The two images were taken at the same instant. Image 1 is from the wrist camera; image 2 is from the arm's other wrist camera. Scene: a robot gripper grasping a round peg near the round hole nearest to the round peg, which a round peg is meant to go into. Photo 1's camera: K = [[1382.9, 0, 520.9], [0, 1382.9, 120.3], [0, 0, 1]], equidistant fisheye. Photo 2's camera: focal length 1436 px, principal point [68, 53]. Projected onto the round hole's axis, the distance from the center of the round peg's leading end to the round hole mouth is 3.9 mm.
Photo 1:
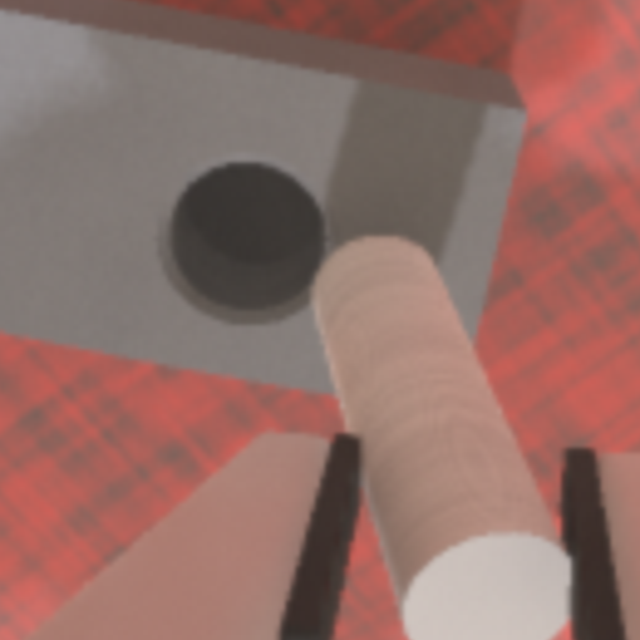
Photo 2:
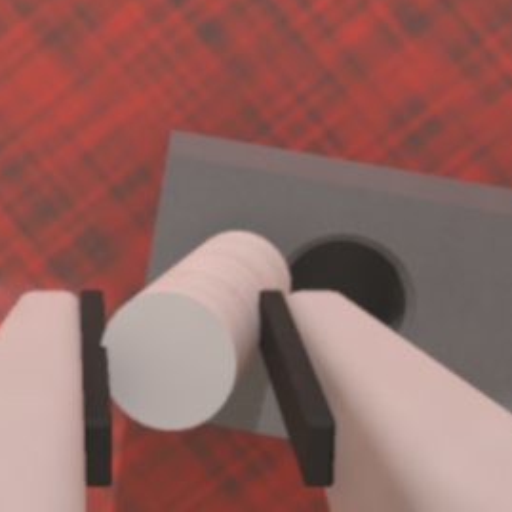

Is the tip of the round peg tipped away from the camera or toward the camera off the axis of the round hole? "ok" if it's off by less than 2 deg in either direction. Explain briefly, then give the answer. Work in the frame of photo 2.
Tip at [238, 282]
30 mm back along its center line: [196, 329]
If it were straight, that would be at [243, 366]
The difference has a component of 42.9 px toward the camera
At about 9.8 px/mm, that's 42.9 / 9.8 = 4.4 mm
Its back end leans asin(4.4 / 30) = 8° that way, so its tip points away from the camera
So: away
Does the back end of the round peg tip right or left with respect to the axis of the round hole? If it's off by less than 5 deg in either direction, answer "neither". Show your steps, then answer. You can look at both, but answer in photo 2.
Tip at [238, 282]
30 mm back along its center line: [196, 329]
If it were straight, that would be at [243, 366]
The difference has a component of 40.1 px left
At about 10.05 px/mm, that's 40.1 / 10.05 = 4.0 mm
Its back end leans asin(4.0 / 30) = 8° that way, so its tip points right
So: left
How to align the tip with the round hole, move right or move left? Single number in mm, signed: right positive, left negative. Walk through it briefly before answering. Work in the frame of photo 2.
Tip at [238, 282], round hole at [342, 305]
Gap along the axis ≈ 3.9 mm
Pushed straight in, it lands at [238, 274]
Its miss has a component of 97.2 px left
Scale that way ≈ 8.23 px/mm
Offset = 97.2 / 8.23 = 11.8 mm
So: 11.8
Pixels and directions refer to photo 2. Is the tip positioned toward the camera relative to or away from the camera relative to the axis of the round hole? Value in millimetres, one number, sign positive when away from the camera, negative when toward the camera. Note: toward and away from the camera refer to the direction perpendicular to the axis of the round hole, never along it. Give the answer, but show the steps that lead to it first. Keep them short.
Photo 2: tip at [238, 282], round hole at [342, 305]
Photo 1: tip at [376, 293], round hole at [246, 241]
Let g be the gap along the axis, d the offset away from photo 2's camera, and s the offset to the right in photo 2
s ≈ -11.8 mm
In photo 2 it looks -5.7 mm out along the axis: 0.3 g + 0.95 d + 0.1 s = -5.7
In photo 1 it looks 2.0 mm out along the axis: 0.34 g - 0.86 d + 0.37 s = 2.0
Solving: g = 3.7 mm, d = -5.9 mm
So: -5.9
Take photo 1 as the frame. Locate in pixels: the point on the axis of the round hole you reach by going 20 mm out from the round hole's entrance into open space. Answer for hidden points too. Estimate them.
[228, 320]
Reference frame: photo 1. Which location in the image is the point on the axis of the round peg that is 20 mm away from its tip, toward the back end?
[417, 406]
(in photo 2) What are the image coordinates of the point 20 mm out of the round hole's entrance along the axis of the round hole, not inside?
[359, 359]
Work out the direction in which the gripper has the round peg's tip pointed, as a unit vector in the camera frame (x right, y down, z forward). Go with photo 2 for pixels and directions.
[0.26, 0.00, 0.97]
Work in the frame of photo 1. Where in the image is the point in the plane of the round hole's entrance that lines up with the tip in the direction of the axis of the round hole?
[376, 279]
